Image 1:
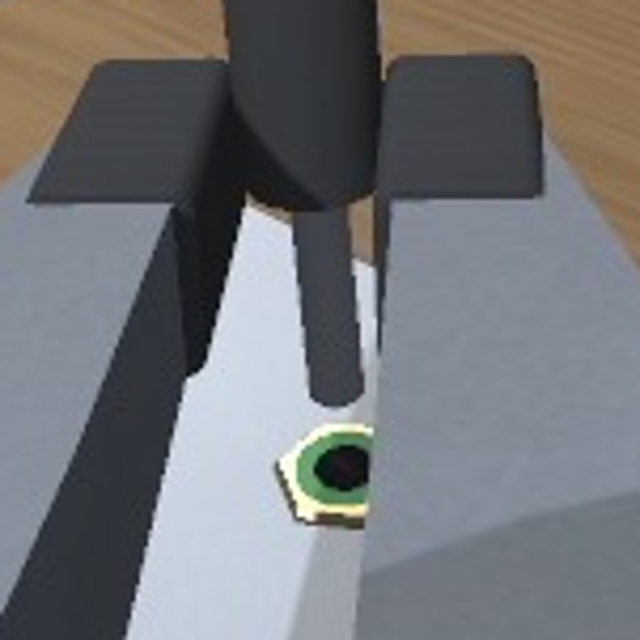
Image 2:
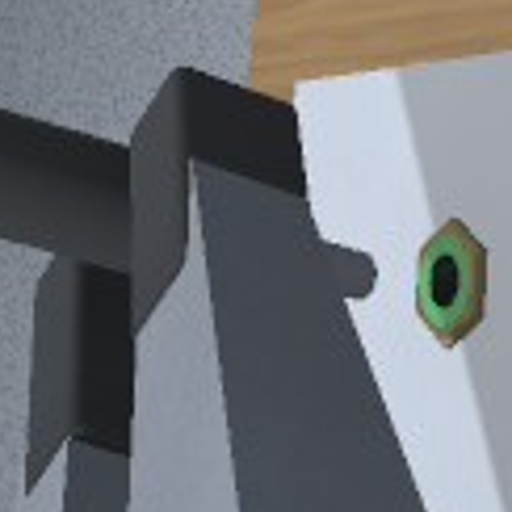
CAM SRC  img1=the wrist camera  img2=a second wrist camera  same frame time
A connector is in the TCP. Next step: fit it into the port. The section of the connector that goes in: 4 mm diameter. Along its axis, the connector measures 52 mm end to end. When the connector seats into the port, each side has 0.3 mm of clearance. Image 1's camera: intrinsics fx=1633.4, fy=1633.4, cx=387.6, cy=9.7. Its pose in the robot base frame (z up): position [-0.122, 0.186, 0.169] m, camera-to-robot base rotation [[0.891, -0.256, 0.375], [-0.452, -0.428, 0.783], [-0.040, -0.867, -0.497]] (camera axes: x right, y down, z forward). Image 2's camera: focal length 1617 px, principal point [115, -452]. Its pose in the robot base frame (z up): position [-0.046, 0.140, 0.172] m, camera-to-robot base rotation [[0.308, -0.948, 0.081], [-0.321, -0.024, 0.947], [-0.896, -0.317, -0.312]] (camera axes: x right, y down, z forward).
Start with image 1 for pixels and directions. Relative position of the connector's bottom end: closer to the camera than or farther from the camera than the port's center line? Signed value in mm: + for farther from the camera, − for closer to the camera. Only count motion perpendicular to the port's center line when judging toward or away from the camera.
-1

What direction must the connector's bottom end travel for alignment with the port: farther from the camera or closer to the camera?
farther

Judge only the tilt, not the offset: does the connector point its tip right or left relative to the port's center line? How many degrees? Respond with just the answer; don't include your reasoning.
right, 1°

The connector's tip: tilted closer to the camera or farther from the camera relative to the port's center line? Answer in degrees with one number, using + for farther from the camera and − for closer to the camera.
-7

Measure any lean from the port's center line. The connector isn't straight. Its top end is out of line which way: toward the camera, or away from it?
away
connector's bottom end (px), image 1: [337, 396]
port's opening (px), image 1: [345, 468]
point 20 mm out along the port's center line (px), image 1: [329, 255]
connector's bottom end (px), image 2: [369, 278]
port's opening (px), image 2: [444, 280]
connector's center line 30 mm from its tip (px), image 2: [54, 188]
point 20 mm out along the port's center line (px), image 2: [252, 240]
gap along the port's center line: 9 mm
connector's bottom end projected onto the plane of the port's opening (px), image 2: [449, 295]
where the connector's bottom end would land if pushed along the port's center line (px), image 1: [343, 482]

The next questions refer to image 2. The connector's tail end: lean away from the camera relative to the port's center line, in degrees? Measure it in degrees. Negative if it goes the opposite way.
6

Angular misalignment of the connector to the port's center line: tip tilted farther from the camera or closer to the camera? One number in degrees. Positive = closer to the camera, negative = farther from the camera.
6
